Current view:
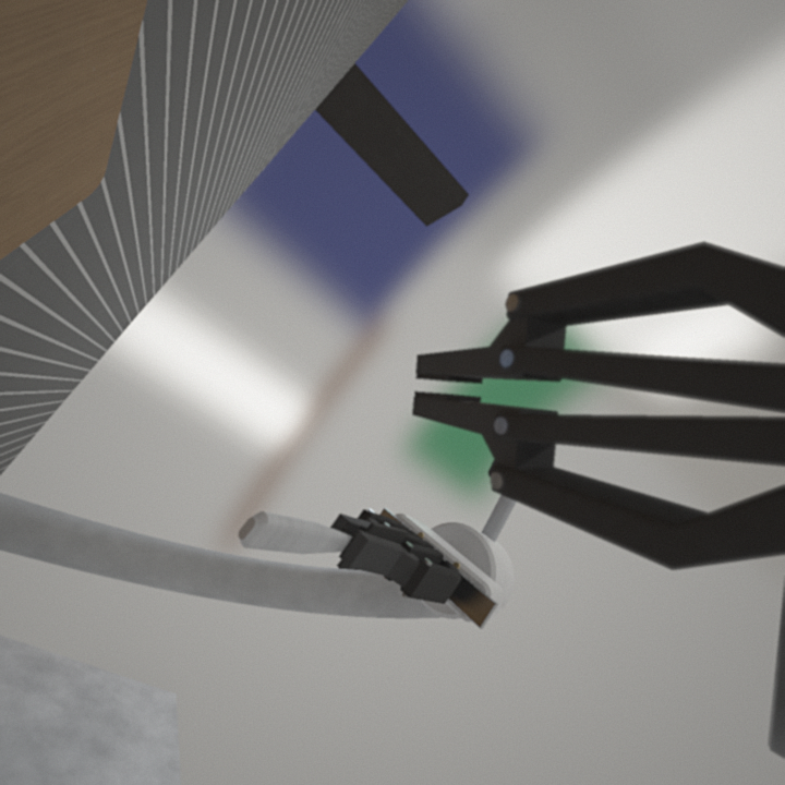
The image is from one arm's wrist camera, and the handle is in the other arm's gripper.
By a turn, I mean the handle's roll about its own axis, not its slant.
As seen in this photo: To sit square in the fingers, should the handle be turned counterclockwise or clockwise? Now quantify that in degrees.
counterclockwise, 7°
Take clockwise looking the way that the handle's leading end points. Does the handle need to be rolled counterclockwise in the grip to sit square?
no
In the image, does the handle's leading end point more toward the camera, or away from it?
toward
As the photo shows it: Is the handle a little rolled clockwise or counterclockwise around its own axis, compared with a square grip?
clockwise
